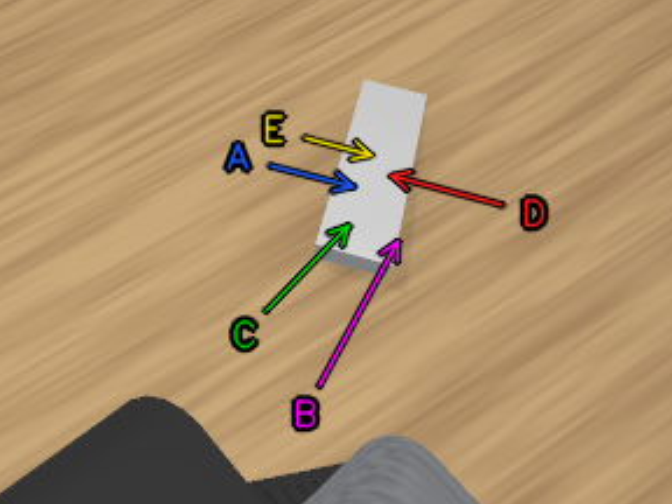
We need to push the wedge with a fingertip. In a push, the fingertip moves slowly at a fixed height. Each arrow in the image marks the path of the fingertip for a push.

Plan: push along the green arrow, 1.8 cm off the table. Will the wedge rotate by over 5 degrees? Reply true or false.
false
